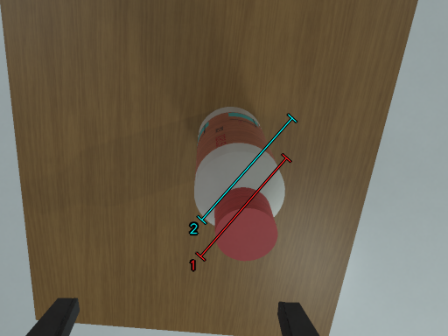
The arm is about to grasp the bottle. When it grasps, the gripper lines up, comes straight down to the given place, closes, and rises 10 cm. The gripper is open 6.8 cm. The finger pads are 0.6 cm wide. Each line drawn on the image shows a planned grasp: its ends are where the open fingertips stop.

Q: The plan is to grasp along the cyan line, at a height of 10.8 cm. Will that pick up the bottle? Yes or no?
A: No
